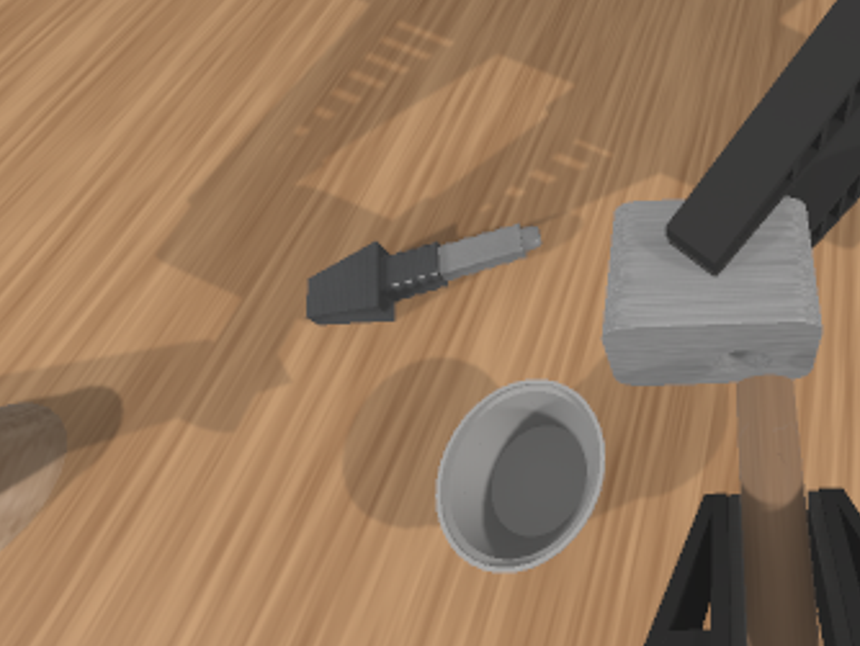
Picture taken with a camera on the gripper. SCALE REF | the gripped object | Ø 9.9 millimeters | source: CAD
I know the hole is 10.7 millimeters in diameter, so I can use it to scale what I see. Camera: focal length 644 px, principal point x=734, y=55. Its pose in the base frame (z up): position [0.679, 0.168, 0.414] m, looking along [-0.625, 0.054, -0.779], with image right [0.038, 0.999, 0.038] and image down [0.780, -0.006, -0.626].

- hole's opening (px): x=743, y=362
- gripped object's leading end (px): x=764, y=385
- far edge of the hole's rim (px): x=744, y=372
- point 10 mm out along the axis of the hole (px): x=746, y=422
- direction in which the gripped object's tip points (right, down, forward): [-0.04, -0.71, 0.70]
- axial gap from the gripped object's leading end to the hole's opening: 5.7 mm
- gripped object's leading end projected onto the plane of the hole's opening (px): x=762, y=350
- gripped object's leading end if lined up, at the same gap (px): x=745, y=395
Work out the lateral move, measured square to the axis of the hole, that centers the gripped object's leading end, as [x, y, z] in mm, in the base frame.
[0.6, -3.1, -5.1]
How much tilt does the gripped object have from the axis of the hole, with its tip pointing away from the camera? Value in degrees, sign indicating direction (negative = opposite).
0
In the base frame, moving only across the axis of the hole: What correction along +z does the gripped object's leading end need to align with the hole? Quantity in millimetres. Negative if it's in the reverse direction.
-5.1
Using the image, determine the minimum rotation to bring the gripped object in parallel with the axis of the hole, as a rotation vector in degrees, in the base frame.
[0, 0, 0]
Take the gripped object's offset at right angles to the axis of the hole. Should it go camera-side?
No.
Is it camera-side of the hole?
Yes.
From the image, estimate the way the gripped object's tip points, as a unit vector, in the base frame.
[-0.99, 0.00, -0.11]
